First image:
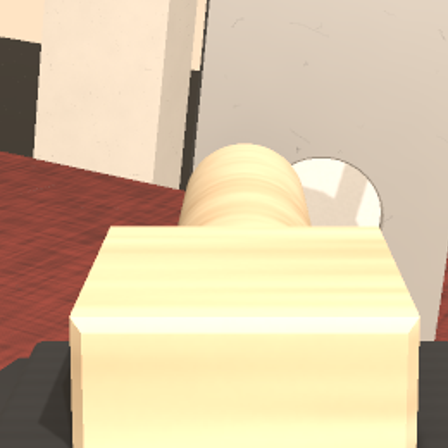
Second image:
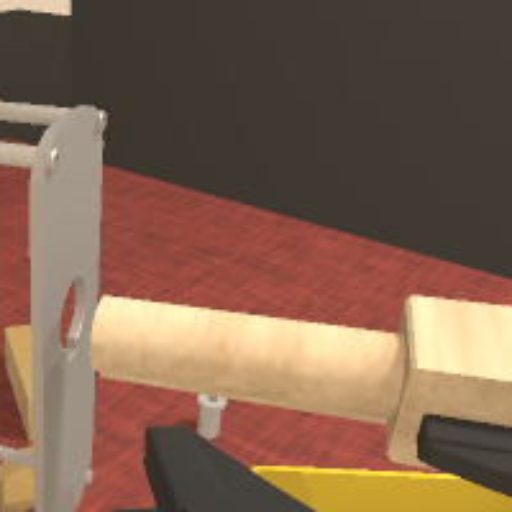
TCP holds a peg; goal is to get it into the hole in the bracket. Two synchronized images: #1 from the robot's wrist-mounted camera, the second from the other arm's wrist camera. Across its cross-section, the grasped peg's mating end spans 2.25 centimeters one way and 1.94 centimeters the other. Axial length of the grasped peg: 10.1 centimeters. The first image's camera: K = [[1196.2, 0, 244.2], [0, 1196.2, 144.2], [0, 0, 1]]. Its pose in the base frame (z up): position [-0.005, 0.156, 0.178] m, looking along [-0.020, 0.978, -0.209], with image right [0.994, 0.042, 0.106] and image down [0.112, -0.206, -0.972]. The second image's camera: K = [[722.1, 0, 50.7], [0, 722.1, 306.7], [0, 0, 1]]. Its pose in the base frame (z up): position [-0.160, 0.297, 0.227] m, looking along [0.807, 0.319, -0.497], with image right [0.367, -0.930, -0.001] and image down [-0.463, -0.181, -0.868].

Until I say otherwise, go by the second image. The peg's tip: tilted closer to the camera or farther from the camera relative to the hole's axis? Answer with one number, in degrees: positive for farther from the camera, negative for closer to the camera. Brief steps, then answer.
If it were straight, the peg would be seen about 76° from end-on
It's seen about 76° from end-on
Its rear end leans 76 - 76 = 0°
Answer: 0
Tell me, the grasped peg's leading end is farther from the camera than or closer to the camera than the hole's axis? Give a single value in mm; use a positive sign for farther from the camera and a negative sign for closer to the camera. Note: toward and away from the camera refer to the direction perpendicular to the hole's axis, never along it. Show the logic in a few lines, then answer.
The second image: tip at (100, 332), hole at (73, 314)
The first image: tip at (244, 202), hole at (320, 217)
Let g be the gap along the axis, d the offset away from the second image's camera, and s the offset downward in the second image
s ≈ 3.3 mm
In the second image it looks 7.9 mm out along the axis: 0.96 g + 0.29 d = 7.9
In the first image it looks -12.1 mm across the axis (right is positive): 0.73 d - 0.69 s = -12.1
Solving: g = 12.3 mm, d = -13.5 mm
Answer: -13.5
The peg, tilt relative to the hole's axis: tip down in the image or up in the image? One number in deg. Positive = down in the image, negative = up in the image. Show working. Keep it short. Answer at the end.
Tip at (100, 332)
50 mm back along its center line: (304, 362)
If it were straight, that would be at (303, 373)
The difference has a component of 11.0 px up in the image
At about 4.24 px/mm, that's 11.0 / 4.24 = 2.6 mm
Its rear end leans asin(2.6 / 50) = 3° that way, so its tip points down in the image
Answer: 3
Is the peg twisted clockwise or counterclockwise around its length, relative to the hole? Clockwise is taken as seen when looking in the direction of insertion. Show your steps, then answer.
Across its tip, its midline runs from (99, 296) to (102, 366)
Matched to the hole, that would run from (100, 294) to (101, 369)
So it's rolled about 6° counterclockwise
Answer: counterclockwise
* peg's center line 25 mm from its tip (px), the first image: (244, 242)
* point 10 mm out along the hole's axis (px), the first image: (322, 233)
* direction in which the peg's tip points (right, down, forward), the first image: [0.00, -0.17, 0.98]
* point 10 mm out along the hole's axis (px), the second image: (107, 321)
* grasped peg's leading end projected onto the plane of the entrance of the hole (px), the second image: (56, 323)
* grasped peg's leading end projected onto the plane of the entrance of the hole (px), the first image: (247, 184)
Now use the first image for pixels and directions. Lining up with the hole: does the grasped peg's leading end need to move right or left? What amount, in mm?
12.6 mm right
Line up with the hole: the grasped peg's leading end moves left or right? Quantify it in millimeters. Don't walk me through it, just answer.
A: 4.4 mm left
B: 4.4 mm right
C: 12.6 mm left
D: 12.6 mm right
D
